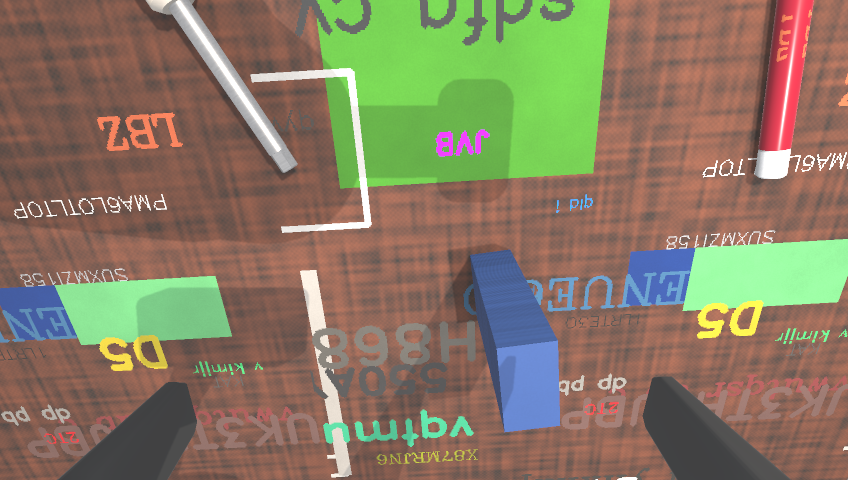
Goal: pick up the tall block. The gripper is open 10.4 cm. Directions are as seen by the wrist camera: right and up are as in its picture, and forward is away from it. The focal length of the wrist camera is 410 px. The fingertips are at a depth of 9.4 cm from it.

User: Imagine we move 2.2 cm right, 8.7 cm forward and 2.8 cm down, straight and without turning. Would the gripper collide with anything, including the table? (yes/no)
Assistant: no

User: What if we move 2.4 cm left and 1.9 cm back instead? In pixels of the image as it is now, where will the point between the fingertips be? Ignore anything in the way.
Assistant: [287, 441]

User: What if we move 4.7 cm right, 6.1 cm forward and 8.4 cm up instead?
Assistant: [546, 115]

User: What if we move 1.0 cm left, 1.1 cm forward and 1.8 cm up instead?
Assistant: [381, 312]
